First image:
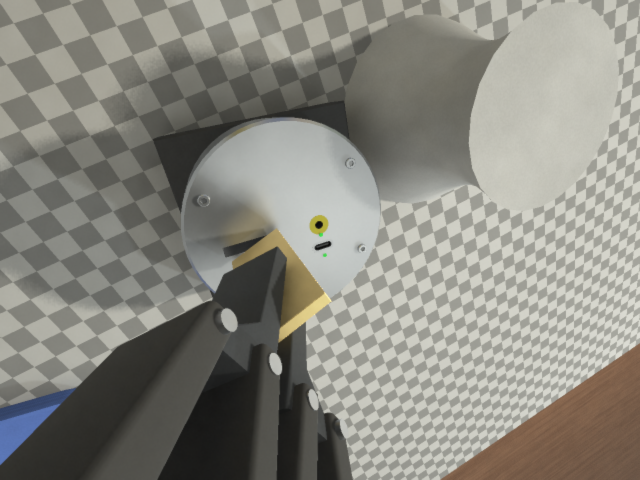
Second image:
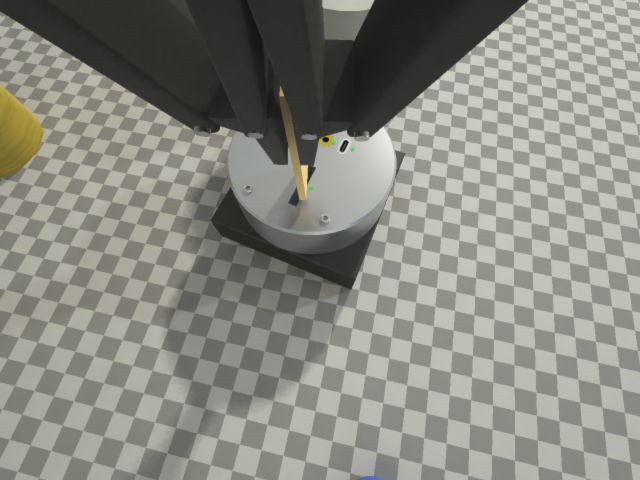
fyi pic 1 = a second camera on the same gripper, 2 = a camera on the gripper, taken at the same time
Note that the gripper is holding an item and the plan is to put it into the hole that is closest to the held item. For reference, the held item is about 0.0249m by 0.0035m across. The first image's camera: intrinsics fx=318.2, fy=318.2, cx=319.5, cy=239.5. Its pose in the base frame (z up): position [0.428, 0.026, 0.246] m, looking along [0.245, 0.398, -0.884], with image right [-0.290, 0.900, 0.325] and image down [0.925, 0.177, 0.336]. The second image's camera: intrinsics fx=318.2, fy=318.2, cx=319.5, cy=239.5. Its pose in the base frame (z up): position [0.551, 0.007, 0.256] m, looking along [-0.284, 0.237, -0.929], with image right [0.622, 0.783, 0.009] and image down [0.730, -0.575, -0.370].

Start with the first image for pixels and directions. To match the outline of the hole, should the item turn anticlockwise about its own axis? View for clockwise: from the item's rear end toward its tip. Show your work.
Across its tip, its midline runs from (234, 264) to (278, 230)
Matched to the hole, that would run from (229, 255) to (283, 239)
So it's rolled about 22° anticlockwise
=> No
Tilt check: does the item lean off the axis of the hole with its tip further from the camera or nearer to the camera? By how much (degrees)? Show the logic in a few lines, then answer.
If it were straight, the item would be seen about 23° from end-on
It's seen about 20° from end-on
Its rear end leans 23 - 20 = 3° nearer to the camera, so its tip points further from the camera
=> Further, 3 deg
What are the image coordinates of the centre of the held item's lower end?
(256, 247)
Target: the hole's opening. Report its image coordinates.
(252, 244)
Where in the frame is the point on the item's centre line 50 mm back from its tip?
(278, 297)
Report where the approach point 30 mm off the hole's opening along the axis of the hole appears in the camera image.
(263, 272)
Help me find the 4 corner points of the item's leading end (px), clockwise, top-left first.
(231, 261), (276, 227), (281, 233), (236, 267)
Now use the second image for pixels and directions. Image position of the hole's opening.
(302, 184)
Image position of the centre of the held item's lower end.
(303, 179)
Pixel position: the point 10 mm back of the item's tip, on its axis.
(302, 168)
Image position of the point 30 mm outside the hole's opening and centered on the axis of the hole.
(299, 149)
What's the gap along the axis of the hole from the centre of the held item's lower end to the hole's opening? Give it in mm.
3.6 mm
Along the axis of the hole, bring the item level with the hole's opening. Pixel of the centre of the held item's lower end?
(304, 183)
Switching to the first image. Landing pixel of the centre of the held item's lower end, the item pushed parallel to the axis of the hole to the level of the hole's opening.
(255, 244)
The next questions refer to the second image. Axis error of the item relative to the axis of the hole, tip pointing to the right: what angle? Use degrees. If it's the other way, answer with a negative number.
3
